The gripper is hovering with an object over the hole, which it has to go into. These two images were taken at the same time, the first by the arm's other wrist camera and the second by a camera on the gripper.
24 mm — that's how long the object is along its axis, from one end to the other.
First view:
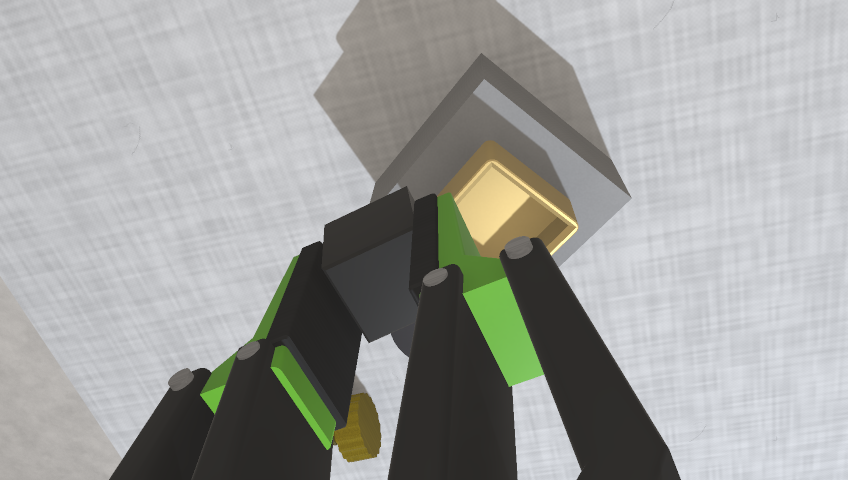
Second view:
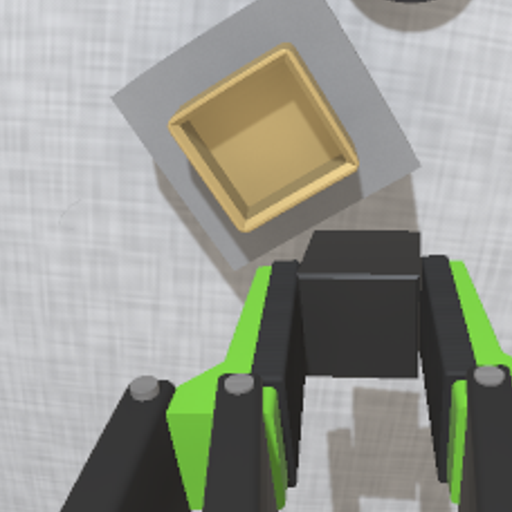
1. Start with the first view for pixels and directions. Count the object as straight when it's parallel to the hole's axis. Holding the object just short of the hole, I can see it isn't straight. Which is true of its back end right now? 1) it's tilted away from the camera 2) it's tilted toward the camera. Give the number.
2
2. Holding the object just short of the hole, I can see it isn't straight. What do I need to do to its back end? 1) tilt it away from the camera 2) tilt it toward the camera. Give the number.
1
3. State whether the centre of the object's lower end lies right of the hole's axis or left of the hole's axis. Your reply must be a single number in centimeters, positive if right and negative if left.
-3.19
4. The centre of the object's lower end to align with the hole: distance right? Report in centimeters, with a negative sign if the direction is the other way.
+3.19
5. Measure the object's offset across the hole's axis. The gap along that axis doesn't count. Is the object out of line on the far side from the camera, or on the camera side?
On the camera side, 12.3 mm.
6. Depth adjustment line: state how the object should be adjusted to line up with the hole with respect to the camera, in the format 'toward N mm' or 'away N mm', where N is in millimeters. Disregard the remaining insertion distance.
away 12.3 mm
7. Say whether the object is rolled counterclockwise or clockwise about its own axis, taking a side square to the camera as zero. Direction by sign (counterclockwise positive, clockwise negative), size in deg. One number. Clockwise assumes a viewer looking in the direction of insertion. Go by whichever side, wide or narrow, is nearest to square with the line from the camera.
+20.0
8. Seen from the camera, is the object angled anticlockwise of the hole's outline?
No
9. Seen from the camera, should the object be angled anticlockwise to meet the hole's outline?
Yes
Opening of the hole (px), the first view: (497,234)
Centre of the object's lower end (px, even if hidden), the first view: (385,240)
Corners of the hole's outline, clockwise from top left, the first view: (492,169), (569,227), (502,292), (427,240)
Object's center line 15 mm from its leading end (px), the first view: (388,268)
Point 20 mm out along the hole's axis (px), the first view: (500,267)
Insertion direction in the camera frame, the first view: [0.05, -0.49, 0.87]
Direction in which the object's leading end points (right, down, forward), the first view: [-0.11, -0.44, 0.89]
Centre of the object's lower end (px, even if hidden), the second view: (368,277)
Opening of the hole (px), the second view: (263,144)
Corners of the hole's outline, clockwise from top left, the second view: (178,126), (284,61), (348,164), (245,223)
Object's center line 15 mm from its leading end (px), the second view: (363,307)
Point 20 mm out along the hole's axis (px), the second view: (258,167)
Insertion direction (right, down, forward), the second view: [-0.06, -0.49, 0.87]
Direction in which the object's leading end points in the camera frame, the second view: [0.10, -0.48, 0.87]
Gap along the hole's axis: 2.89 cm
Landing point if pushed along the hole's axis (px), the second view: (359,229)
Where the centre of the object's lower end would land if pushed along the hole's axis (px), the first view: (395,194)
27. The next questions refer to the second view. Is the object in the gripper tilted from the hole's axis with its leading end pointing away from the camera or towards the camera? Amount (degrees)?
1.0° away
